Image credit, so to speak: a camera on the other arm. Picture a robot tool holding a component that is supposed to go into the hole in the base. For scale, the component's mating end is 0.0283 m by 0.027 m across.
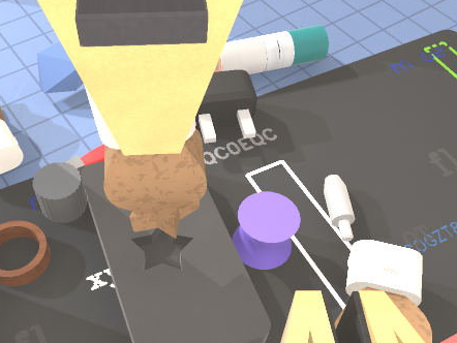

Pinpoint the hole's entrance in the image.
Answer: (162, 247)
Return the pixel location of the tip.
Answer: (163, 212)
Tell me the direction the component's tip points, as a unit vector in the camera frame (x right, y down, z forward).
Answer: [0.07, 0.53, 0.84]
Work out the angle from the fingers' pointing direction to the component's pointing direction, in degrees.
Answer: 5
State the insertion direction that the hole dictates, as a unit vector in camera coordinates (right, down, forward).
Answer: [-0.01, 0.53, 0.85]
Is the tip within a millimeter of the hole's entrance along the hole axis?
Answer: no
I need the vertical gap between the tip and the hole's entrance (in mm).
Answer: 27.9
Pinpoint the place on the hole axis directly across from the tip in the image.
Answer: (160, 211)
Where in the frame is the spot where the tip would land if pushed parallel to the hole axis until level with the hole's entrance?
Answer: (164, 248)
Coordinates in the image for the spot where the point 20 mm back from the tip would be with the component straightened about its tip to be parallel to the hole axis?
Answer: (162, 181)
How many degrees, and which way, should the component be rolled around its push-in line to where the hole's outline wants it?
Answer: 16° counterclockwise.
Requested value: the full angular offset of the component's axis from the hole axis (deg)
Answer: 5
